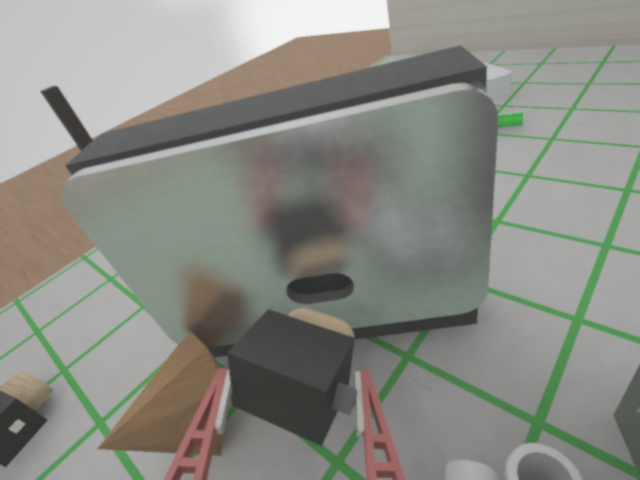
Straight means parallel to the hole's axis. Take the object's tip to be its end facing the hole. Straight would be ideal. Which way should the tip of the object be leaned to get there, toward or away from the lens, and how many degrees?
Toward the lens, 13°
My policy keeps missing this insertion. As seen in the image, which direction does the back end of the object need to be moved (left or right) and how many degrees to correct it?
Right, 23 degrees
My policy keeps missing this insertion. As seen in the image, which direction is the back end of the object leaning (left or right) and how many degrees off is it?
Left, 23 degrees
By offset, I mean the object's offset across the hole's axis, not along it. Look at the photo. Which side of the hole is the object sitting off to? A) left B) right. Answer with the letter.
B
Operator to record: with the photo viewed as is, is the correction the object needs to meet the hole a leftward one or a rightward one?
Leftward
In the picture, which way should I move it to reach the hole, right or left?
left
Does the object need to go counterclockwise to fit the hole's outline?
Yes
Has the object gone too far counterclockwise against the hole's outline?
No
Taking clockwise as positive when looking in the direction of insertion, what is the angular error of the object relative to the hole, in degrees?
14°
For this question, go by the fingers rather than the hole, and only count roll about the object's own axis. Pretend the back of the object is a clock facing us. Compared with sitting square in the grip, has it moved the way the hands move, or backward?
It has moved the way the hands move, 3°.
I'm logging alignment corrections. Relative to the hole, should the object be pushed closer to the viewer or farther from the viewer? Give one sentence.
It should be pushed closer to the viewer.
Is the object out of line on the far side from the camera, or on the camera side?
On the far side from the camera, 5 mm.
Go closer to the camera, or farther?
Closer.
